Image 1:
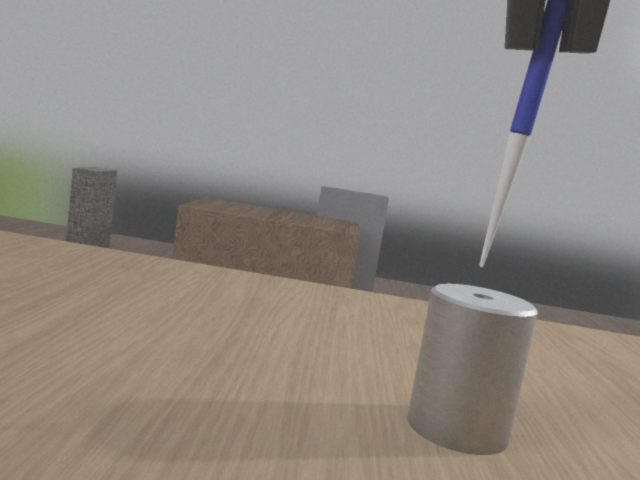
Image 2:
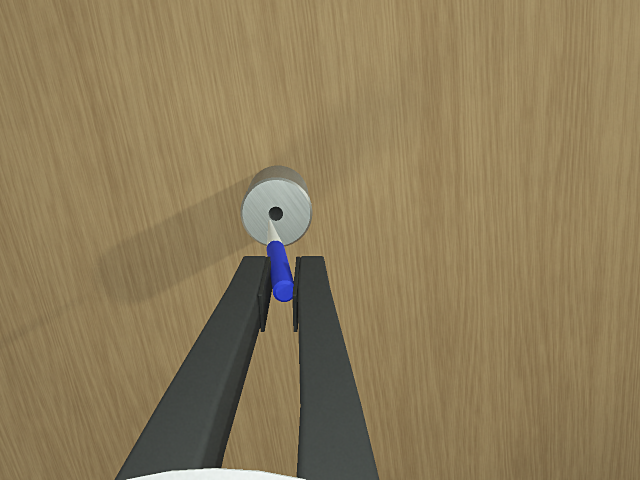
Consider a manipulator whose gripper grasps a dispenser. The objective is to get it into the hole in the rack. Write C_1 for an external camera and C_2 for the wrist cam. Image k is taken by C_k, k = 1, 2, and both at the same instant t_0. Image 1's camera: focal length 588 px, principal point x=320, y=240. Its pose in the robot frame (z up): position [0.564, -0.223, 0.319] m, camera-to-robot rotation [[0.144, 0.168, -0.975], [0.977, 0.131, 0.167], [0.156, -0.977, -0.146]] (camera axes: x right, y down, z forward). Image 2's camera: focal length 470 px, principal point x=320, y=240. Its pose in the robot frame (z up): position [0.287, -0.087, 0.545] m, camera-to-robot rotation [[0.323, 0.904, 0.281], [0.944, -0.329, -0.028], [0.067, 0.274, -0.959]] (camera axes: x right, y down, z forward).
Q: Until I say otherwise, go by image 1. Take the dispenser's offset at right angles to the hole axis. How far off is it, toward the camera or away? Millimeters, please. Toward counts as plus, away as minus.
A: +2.0 mm

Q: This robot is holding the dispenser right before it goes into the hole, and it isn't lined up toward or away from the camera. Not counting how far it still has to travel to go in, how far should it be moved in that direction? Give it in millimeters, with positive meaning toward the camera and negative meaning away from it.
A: -2.0 mm

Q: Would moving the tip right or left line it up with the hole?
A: right

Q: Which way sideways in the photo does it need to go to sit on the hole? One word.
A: right

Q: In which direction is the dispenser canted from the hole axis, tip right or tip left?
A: left

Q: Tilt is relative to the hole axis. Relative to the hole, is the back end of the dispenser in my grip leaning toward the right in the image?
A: Yes

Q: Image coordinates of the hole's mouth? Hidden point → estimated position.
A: x=483, y=296

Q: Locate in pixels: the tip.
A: x=481, y=266

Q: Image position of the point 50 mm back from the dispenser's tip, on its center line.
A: x=516, y=145

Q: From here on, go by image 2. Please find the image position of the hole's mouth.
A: x=275, y=213

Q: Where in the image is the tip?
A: x=269, y=221

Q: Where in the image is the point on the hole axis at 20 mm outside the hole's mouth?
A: x=275, y=221

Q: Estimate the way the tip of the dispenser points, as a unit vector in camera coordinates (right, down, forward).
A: [-0.15, -0.27, 0.95]

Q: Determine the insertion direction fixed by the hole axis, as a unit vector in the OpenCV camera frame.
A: [-0.07, -0.27, 0.96]

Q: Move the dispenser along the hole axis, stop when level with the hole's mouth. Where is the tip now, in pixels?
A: x=270, y=216

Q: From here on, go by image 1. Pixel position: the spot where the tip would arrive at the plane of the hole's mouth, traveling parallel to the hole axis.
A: x=475, y=295
